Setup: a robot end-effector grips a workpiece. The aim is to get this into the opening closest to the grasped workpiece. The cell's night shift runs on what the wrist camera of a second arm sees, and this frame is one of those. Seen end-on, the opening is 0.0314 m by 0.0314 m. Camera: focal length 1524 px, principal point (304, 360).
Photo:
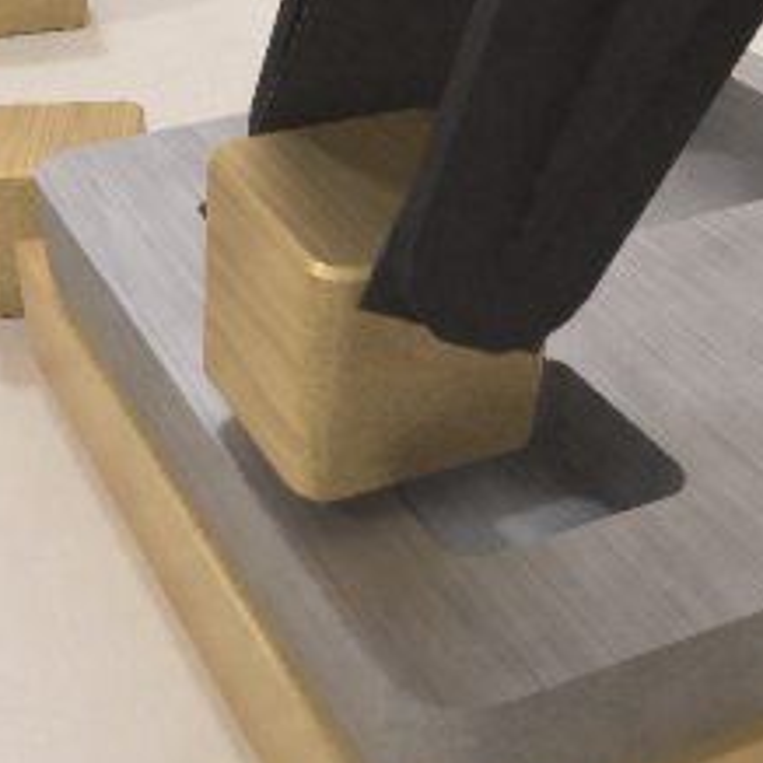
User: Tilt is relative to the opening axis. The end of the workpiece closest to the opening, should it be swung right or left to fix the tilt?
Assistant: It should be swung right.

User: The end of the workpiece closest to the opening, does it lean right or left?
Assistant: It leans left.

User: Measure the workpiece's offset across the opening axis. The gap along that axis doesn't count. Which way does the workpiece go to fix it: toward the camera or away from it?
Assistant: Toward the camera, 3.5 mm.

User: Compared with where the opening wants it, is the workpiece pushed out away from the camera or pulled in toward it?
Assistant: Pushed out

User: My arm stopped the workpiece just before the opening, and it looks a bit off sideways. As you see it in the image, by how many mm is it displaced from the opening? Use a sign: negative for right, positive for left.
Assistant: +17.1 mm

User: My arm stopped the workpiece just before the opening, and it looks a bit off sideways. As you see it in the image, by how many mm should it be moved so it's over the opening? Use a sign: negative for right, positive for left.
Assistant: -17.1 mm

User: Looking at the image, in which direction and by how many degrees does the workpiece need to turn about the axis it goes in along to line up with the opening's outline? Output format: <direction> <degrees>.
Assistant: clockwise 2.6

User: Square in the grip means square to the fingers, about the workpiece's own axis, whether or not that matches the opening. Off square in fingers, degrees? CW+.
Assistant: -2.9°

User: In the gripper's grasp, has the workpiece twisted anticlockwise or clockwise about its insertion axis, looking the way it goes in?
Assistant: Anticlockwise

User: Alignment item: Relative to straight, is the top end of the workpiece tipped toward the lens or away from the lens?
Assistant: The top end is tipped 1.9° toward the lens.

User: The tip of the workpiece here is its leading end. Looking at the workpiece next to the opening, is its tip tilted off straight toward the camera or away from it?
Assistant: Its tip is tilted off away from the camera.
